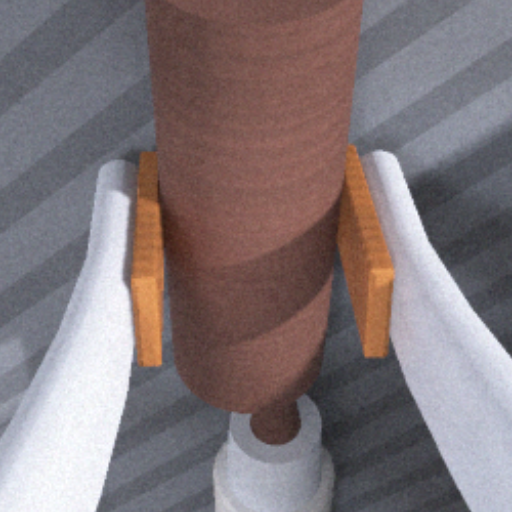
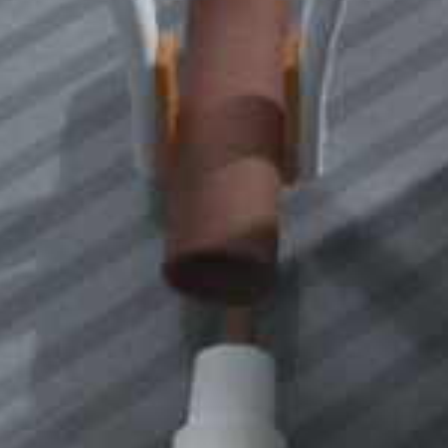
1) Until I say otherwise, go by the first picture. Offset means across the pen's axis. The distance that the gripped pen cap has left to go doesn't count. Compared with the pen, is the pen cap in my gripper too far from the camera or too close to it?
It's too far from the camera.

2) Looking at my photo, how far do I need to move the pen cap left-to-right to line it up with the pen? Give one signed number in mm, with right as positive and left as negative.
+3.6 mm

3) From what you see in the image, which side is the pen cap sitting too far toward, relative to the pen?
The left

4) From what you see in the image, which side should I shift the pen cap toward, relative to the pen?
The right
